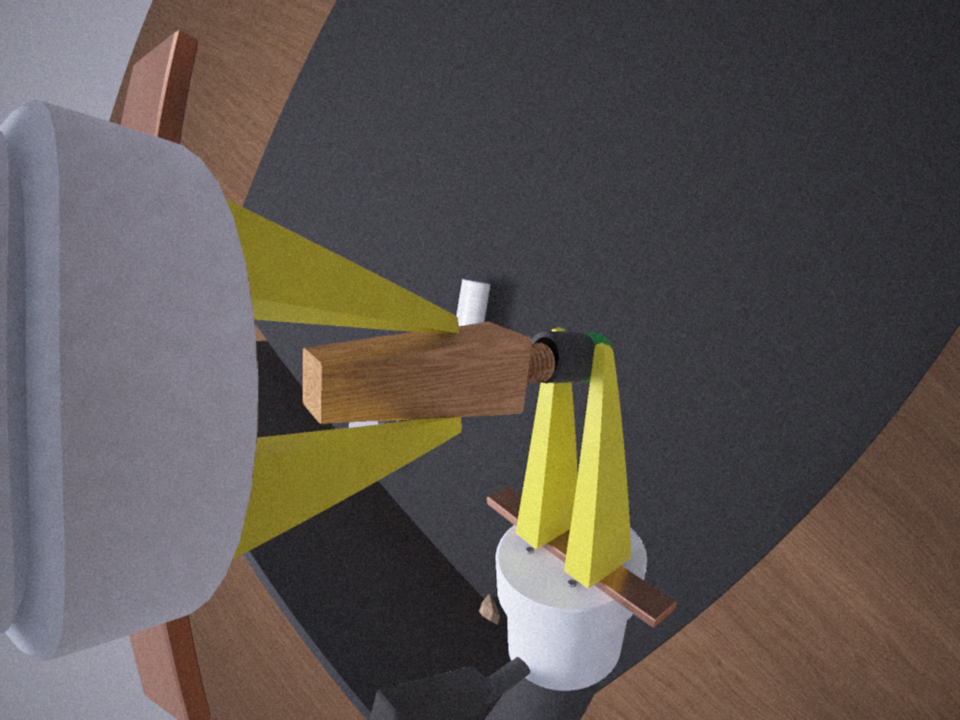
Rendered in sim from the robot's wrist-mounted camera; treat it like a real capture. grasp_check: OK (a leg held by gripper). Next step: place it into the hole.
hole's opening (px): (544, 357)
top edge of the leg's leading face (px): (541, 344)
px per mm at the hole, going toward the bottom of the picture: 2.4
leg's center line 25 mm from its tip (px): (493, 367)
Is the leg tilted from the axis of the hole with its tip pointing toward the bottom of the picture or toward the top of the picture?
up
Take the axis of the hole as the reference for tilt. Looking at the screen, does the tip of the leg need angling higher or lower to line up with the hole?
Lower
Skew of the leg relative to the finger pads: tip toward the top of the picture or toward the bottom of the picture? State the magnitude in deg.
up, 4°
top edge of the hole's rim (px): (544, 336)
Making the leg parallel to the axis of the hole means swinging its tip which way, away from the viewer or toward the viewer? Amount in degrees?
away, 3°
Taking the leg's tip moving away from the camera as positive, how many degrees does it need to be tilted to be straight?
3°
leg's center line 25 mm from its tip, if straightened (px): (495, 362)
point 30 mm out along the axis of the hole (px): (487, 357)
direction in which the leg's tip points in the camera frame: [0.82, -0.07, 0.56]
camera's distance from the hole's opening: 22.2 cm
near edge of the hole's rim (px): (559, 357)
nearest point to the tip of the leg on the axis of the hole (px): (542, 357)
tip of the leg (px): (542, 362)
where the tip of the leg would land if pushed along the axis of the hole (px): (544, 362)
